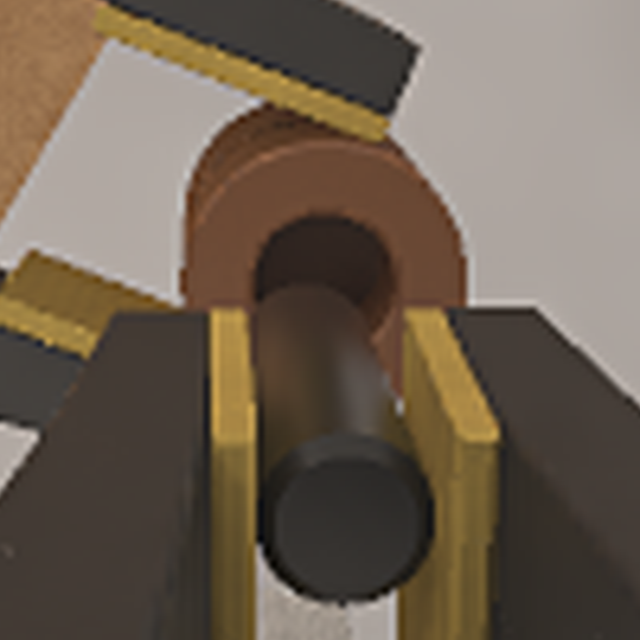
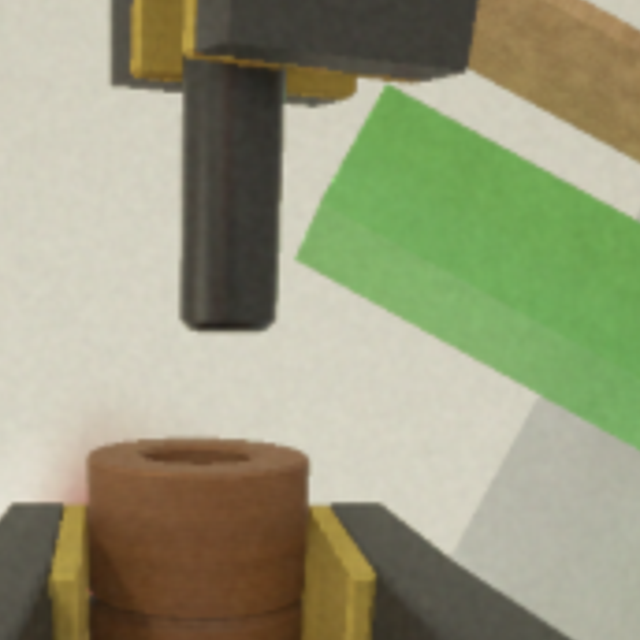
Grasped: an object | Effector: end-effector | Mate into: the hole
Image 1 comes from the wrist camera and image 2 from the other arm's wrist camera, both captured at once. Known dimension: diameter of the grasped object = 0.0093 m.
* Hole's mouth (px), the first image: (324, 286)
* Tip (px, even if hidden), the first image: (305, 345)
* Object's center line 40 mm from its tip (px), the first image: (344, 518)
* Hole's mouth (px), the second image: (197, 453)
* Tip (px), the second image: (227, 330)
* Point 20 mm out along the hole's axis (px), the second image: (201, 242)
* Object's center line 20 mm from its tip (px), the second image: (233, 102)
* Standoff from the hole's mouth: 12.0 mm
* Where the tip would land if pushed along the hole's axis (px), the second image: (224, 455)
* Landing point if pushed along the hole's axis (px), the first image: (297, 311)
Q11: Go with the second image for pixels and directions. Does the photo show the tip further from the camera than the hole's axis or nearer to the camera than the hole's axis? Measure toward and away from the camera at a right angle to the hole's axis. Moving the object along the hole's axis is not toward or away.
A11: Nearer
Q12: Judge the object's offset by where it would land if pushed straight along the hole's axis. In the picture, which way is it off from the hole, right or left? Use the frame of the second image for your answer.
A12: right
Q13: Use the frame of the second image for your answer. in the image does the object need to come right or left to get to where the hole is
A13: left
